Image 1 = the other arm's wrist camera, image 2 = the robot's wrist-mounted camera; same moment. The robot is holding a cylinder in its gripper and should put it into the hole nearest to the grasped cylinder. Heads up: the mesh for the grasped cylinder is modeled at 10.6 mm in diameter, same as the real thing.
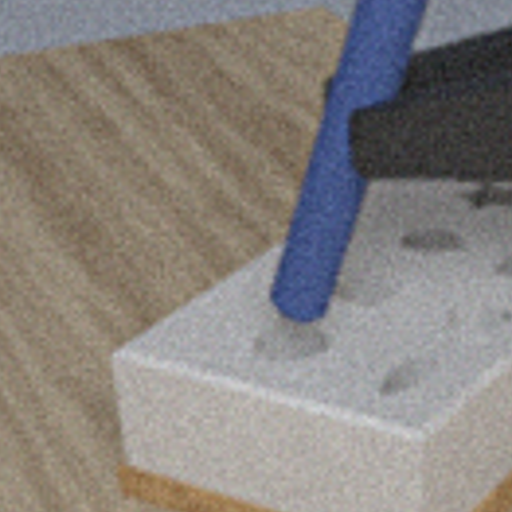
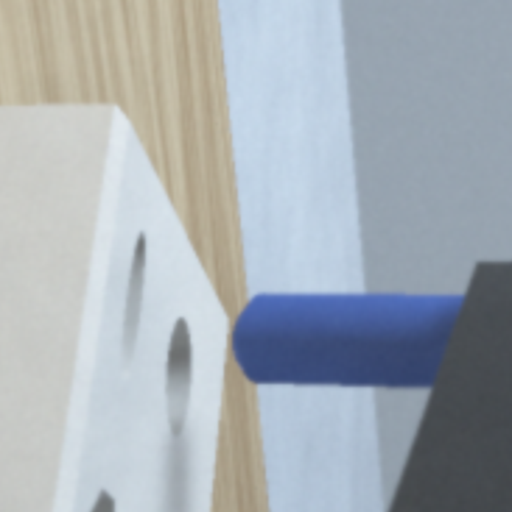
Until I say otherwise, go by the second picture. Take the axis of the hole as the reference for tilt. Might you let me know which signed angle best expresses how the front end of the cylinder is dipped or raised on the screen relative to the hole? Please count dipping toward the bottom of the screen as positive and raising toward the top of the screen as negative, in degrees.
-2°
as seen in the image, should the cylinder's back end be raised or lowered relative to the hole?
it should be raised.
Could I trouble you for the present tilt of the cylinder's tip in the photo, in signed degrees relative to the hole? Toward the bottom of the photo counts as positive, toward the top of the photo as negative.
-2°
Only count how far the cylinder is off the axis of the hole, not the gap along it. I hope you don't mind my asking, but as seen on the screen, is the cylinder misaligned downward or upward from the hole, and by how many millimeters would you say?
Upward, 4 mm
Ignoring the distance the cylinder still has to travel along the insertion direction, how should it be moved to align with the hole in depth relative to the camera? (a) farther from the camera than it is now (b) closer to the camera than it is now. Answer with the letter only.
a
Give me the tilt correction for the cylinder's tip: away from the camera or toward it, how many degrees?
Toward the camera, 20°
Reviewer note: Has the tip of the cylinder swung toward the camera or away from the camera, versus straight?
The tip has swung 20° away from the camera.
